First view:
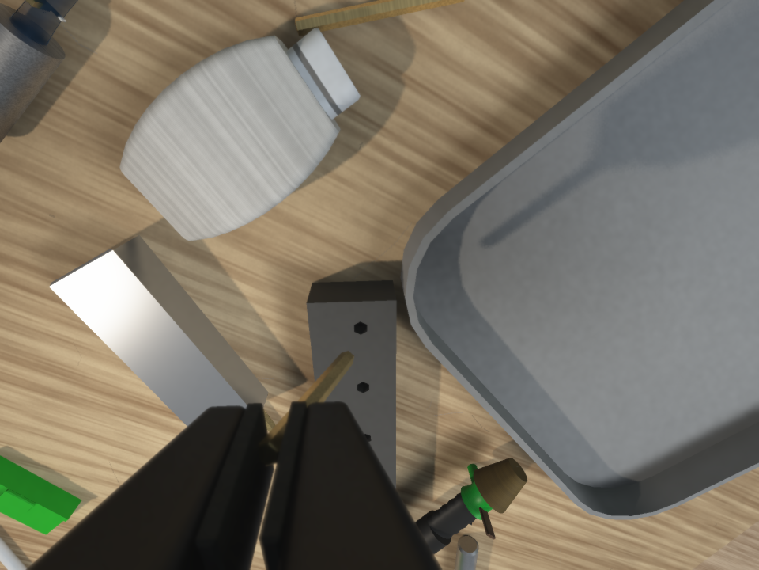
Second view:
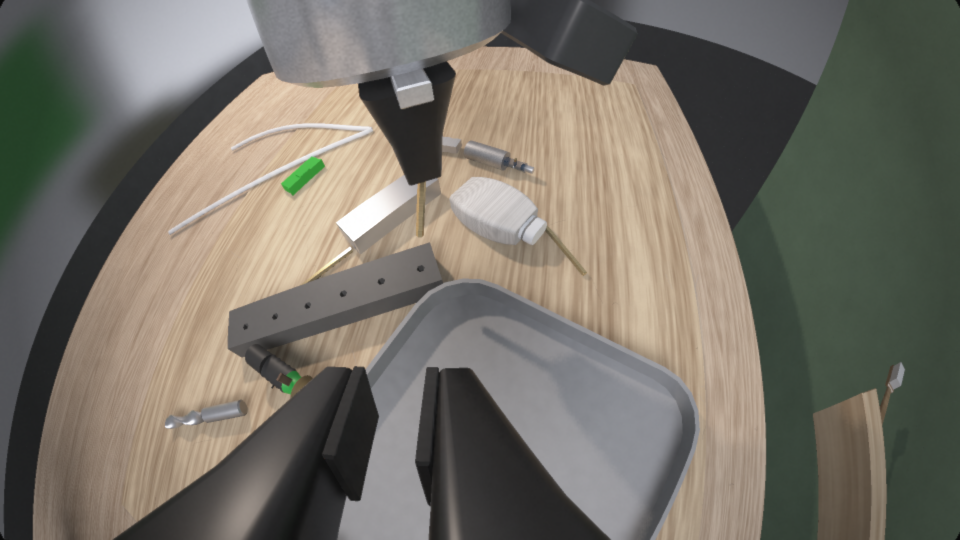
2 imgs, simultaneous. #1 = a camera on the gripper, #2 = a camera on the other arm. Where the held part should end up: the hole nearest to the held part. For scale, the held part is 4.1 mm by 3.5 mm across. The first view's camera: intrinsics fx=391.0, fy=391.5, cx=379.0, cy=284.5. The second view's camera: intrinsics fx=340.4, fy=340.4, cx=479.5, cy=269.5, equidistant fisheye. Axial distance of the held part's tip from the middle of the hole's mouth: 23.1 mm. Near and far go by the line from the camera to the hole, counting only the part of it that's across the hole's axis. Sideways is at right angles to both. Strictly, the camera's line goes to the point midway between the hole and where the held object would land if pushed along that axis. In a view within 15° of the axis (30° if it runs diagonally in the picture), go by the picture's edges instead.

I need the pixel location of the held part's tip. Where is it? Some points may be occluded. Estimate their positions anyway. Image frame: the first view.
[347, 357]

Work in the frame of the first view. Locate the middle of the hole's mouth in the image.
[360, 328]

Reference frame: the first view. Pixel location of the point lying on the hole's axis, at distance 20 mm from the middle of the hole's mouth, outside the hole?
[360, 366]

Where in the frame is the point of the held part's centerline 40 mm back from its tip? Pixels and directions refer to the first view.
[278, 441]

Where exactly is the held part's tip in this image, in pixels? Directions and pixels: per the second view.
[419, 235]

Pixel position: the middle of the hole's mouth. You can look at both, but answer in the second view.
[420, 268]

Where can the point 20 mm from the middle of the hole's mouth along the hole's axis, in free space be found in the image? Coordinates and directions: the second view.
[412, 247]

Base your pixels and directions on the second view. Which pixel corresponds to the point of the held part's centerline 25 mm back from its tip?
[421, 192]

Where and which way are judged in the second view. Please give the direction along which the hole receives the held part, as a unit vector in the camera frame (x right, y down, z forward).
[0.06, 0.55, 0.84]

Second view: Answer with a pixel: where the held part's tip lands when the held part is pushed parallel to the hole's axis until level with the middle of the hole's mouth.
[428, 261]

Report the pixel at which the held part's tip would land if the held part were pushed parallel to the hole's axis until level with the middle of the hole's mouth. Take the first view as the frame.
[350, 314]

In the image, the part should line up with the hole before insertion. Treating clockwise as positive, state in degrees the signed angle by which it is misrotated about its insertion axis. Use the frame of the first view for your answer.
+9°

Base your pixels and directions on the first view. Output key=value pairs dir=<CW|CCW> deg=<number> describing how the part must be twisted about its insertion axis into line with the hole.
dir=CCW deg=9

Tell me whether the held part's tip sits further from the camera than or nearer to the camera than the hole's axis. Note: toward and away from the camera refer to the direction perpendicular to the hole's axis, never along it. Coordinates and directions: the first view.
nearer

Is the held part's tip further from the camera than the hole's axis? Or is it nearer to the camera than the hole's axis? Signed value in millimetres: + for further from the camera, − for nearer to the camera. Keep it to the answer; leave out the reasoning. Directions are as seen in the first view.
-5

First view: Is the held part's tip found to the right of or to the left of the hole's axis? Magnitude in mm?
left, 3 mm

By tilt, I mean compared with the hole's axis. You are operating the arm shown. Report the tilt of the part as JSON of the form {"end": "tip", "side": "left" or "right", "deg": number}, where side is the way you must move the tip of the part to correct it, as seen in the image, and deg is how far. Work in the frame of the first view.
{"end": "tip", "side": "left", "deg": 14}

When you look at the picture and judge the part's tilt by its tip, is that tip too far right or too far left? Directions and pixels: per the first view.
The tip is too far right.

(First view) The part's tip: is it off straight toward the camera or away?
Away, by 15°.

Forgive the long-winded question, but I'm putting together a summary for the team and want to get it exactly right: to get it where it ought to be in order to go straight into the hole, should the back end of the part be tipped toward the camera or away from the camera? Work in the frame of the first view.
Away

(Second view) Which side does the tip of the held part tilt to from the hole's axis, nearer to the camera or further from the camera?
nearer

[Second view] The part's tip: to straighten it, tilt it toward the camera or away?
Away, by 13°.
